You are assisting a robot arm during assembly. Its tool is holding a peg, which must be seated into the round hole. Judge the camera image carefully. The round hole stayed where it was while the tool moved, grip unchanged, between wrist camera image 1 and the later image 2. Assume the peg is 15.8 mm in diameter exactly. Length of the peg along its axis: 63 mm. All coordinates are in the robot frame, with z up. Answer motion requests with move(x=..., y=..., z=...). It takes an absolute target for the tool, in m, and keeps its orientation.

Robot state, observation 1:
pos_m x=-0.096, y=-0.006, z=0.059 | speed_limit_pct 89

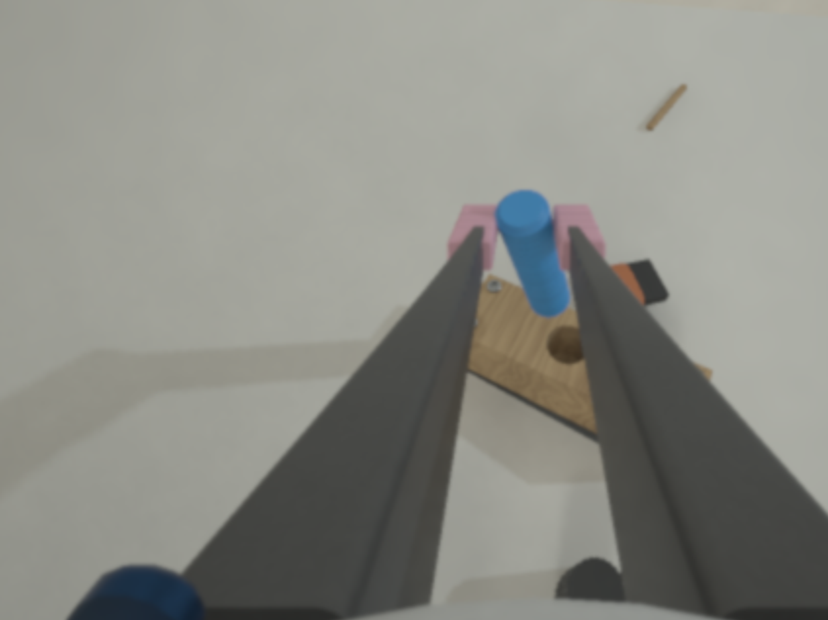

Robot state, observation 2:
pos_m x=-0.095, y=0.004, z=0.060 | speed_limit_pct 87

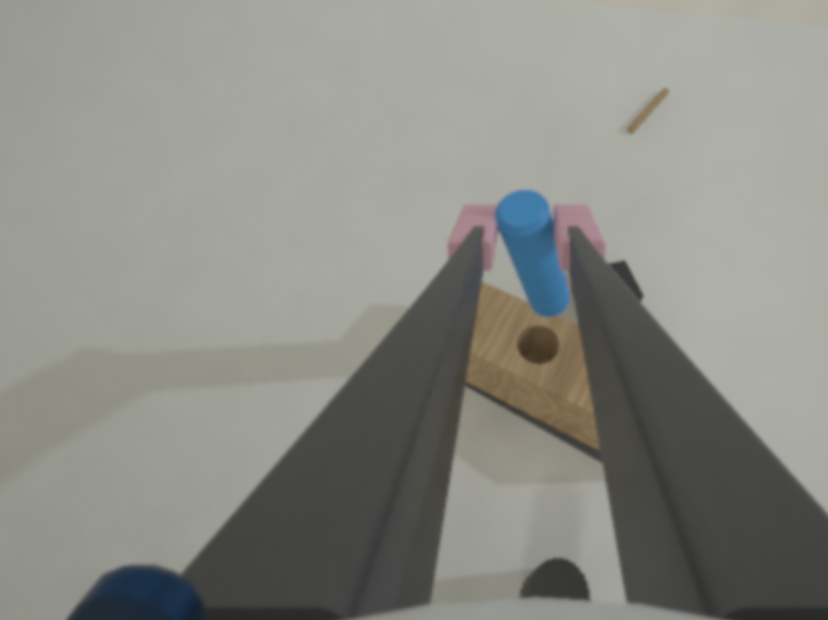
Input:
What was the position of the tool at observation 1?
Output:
x=-0.096, y=-0.006, z=0.059
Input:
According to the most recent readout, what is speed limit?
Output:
87%
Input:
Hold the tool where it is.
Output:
move(x=-0.095, y=0.004, z=0.060)
